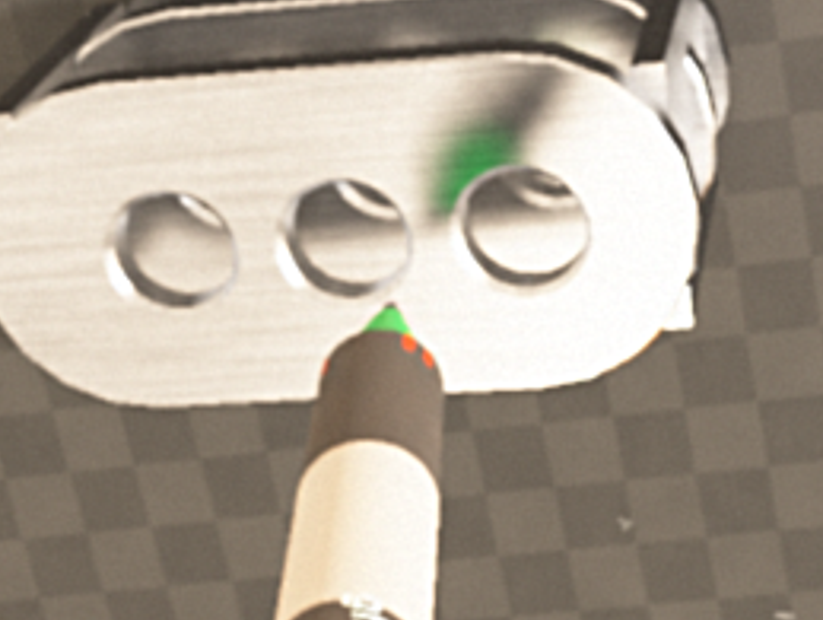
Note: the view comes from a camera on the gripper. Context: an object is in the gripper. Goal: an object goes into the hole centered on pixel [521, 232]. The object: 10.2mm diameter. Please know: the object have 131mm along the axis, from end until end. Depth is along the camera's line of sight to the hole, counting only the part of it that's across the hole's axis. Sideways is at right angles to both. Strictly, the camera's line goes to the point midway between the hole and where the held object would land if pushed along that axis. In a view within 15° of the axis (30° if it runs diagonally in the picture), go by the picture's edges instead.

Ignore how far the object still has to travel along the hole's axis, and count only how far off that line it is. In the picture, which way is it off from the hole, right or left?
left
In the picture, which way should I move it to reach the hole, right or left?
right
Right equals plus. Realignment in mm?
8.1 mm
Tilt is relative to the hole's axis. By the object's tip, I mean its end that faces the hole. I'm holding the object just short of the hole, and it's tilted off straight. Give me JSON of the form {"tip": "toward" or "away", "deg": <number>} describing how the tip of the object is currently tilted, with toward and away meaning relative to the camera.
{"tip": "away", "deg": 4}
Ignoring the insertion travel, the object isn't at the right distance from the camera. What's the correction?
Bring it closer to the camera.
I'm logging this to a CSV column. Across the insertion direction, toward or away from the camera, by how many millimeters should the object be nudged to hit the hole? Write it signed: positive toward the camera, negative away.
7.6
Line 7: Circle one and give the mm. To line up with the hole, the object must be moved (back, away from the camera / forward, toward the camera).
Forward, toward the camera, 7.6 mm
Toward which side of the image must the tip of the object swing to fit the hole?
Right
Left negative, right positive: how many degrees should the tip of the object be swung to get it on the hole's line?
7°
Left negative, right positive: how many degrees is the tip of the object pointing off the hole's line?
-7°
